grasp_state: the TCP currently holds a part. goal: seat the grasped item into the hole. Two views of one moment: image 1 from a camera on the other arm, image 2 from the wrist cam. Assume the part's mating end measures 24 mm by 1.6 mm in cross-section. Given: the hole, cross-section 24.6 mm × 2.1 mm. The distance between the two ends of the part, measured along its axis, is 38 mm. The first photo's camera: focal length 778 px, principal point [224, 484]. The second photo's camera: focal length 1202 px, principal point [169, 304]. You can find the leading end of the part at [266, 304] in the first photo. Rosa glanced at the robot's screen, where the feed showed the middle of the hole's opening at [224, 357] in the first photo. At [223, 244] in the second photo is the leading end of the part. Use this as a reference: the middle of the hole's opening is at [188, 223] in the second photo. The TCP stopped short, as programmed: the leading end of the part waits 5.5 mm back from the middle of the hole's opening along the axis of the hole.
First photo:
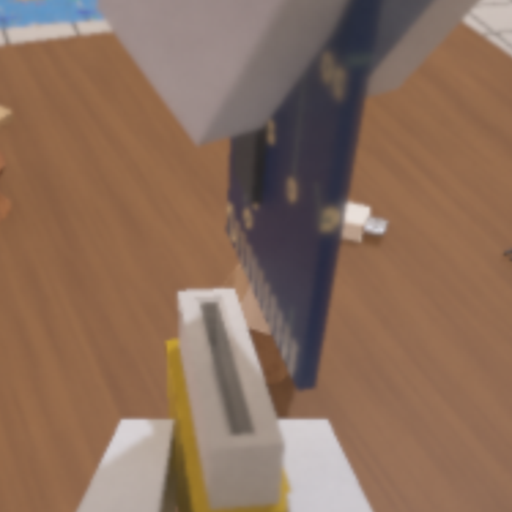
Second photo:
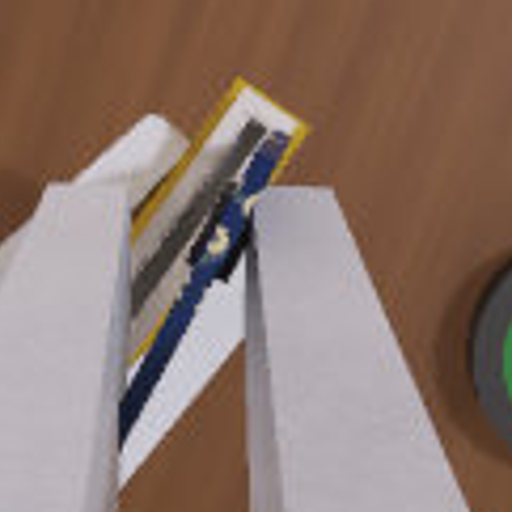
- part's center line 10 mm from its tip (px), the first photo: [275, 210]
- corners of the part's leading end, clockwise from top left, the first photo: [226, 233], [241, 231], [315, 389], [297, 392]
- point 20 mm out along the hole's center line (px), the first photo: [228, 147]
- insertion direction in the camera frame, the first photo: [-0.02, 0.75, 0.66]
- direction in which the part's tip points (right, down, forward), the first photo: [-0.03, 0.62, 0.78]
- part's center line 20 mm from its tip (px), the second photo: [203, 277]
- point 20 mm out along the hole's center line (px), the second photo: [190, 215]
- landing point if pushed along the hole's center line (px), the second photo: [220, 245]
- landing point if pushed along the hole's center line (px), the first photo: [263, 354]
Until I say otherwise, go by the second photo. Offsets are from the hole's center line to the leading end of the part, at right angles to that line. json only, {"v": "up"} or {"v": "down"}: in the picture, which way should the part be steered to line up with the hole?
{"v": "up"}
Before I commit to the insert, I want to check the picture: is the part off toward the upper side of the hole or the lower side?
It's off toward the lower side in the picture.
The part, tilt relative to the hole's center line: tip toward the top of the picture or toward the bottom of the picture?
up
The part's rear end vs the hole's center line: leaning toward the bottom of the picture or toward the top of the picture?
down
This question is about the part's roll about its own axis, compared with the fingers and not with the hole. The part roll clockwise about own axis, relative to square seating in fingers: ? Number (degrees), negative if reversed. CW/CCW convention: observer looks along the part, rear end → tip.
27
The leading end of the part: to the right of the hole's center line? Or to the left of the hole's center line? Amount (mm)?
3.3 mm right
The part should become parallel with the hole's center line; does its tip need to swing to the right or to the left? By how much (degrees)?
7° left
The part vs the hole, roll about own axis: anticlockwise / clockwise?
anticlockwise
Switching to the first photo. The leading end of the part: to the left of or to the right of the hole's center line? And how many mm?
3.9 mm right
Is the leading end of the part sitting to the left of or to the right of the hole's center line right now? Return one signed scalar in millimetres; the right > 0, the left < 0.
3.9
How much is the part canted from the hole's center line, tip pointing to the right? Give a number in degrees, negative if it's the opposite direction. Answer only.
-1
